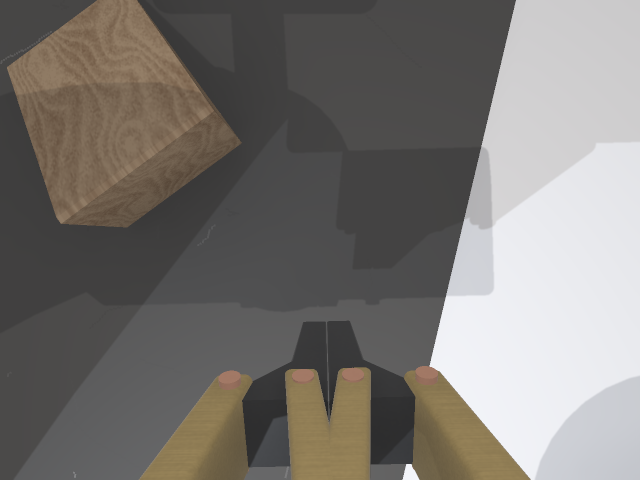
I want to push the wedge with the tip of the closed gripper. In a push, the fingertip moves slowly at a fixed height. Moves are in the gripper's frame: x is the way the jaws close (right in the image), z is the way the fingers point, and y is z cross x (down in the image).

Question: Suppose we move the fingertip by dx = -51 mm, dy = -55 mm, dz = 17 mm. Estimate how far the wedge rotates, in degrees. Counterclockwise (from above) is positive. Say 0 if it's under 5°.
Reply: 0

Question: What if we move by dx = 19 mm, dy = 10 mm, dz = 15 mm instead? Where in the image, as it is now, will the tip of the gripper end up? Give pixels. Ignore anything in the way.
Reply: (388, 350)

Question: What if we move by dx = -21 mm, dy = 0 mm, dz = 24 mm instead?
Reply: (261, 311)

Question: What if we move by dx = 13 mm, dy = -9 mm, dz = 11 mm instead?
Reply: (371, 302)

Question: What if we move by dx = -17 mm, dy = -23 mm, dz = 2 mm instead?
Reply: (261, 268)

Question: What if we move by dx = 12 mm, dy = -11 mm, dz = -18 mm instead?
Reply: (379, 345)

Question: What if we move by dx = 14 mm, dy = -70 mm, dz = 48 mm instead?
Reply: (361, 81)
